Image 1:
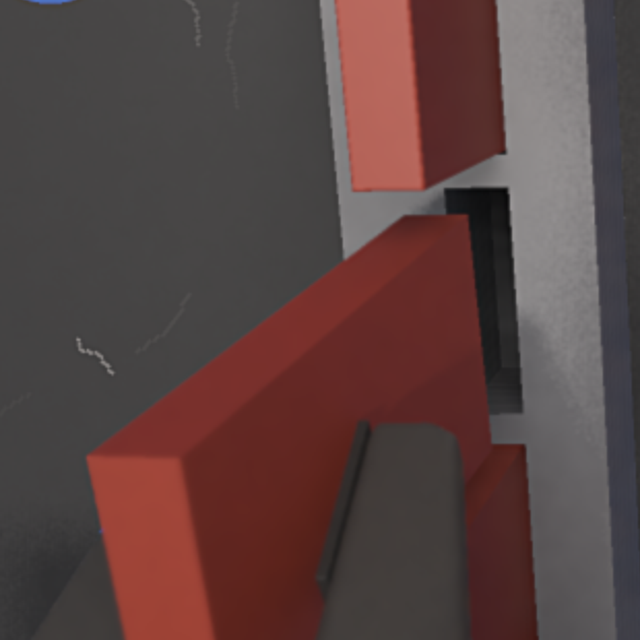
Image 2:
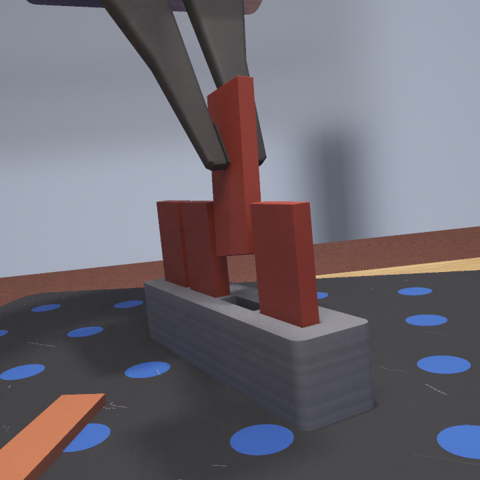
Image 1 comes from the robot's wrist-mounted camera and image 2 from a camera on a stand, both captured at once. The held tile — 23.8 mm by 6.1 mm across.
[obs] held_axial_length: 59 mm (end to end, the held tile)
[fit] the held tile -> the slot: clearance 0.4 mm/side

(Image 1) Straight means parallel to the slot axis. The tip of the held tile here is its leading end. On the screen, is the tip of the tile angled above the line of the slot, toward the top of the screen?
Yes
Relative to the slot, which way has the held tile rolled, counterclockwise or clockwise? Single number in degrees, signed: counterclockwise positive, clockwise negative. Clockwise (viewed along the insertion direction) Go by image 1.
0
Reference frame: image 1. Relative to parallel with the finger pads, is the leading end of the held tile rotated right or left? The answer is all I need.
Right
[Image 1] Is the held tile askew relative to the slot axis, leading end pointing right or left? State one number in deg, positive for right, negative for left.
6
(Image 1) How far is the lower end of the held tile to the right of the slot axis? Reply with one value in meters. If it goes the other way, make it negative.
0.0000
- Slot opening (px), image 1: [484, 303]
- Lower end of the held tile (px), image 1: [450, 334]
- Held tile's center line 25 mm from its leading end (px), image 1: [357, 430]
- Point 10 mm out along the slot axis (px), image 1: [465, 320]
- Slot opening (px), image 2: [244, 303]
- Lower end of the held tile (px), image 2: [239, 255]
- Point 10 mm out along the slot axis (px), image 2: [241, 275]
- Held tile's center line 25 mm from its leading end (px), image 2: [235, 183]
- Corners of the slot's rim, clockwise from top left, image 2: [219, 299], [235, 295], [270, 306], [253, 311]
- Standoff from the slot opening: 0.0171 m
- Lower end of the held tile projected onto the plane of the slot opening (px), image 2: [244, 303]
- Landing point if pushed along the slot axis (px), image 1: [484, 302]
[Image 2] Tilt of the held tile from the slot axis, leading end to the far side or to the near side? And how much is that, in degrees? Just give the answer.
9° to the near side
